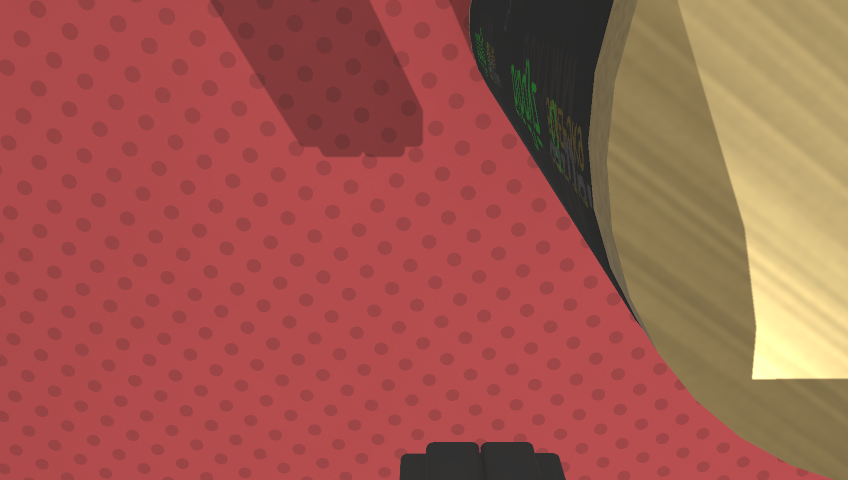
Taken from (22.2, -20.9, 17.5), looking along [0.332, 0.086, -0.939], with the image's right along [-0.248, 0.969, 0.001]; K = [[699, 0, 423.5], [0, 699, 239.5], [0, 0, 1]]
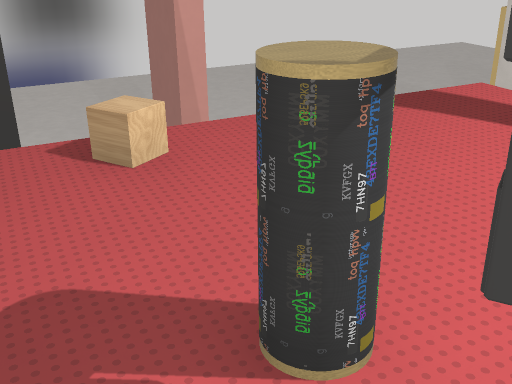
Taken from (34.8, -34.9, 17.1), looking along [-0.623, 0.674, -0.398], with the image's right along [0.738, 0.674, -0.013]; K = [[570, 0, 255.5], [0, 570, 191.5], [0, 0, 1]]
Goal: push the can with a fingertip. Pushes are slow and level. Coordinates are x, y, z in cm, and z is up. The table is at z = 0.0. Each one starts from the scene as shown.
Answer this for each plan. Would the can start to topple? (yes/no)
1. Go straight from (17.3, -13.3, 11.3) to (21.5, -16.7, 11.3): yes
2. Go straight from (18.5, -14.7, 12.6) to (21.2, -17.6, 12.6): yes
